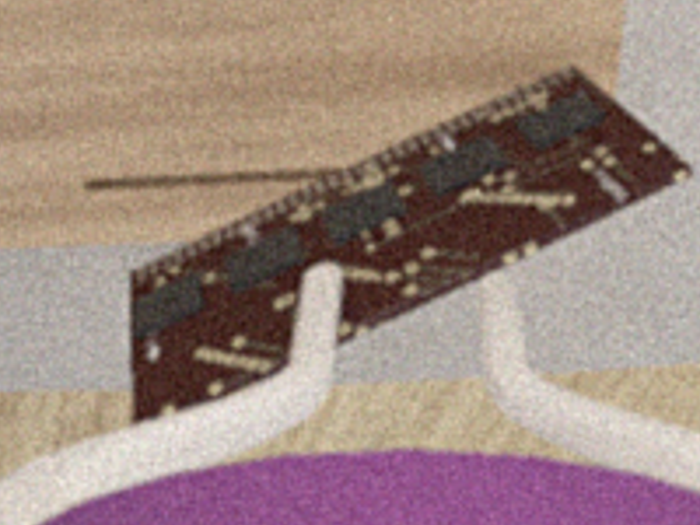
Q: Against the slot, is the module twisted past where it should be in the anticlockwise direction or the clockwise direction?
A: anticlockwise
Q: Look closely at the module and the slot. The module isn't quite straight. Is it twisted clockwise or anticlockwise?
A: anticlockwise
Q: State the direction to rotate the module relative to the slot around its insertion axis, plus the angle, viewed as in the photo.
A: clockwise, 21°
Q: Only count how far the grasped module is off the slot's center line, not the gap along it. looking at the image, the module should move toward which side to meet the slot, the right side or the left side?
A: the left side
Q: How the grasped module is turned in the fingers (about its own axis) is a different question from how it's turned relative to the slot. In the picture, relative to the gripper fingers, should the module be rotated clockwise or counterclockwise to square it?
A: It should be rotated clockwise.
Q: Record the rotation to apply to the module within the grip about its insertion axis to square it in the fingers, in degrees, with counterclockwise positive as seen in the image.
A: -21°
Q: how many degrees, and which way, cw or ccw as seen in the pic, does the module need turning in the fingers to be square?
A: 21° cw
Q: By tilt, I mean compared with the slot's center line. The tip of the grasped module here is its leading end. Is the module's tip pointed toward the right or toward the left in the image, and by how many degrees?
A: Toward the left, 11°
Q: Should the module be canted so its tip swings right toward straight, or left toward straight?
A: Right
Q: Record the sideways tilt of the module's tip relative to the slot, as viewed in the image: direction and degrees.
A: Left, 11°
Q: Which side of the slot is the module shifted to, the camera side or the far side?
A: The camera side, 4.4 mm.
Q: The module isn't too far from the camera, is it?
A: No, it isn't.
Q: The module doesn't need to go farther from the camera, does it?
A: Yes, it does.
